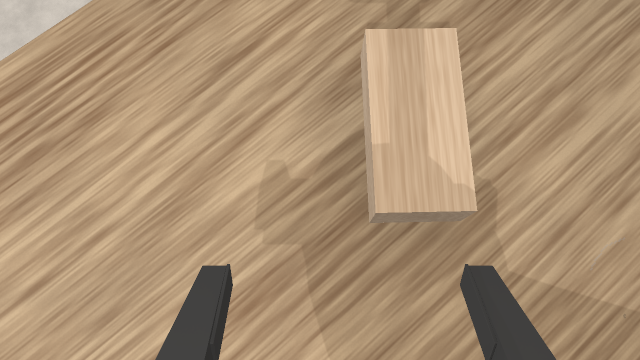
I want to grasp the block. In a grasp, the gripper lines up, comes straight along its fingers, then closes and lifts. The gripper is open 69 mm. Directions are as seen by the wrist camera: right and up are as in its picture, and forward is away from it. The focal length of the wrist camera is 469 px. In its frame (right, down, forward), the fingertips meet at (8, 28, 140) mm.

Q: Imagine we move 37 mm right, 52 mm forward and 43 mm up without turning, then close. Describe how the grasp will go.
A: The fingers miss it, and close on air.
